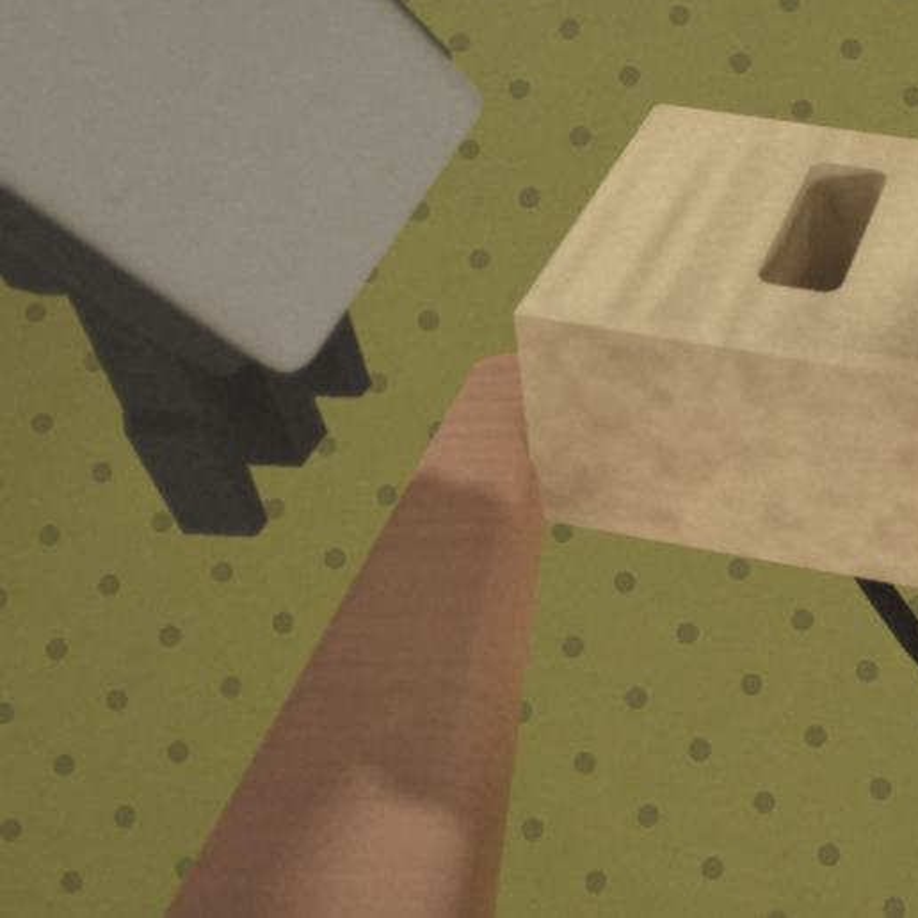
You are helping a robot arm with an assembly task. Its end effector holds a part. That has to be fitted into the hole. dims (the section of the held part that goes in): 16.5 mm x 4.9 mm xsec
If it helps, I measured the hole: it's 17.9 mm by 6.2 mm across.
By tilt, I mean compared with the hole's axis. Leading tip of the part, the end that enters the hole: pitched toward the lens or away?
Toward the lens

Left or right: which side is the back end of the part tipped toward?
Left

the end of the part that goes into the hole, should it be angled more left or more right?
left

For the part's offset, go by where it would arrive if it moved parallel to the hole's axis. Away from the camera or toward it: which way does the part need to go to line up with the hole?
away

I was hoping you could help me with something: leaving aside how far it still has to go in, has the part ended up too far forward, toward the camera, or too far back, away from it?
forward

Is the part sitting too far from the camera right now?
No

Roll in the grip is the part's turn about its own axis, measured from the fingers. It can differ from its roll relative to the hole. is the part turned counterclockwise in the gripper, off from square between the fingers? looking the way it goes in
yes

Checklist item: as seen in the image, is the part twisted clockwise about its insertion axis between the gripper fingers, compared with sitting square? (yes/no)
No

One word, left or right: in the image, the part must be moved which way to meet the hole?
right
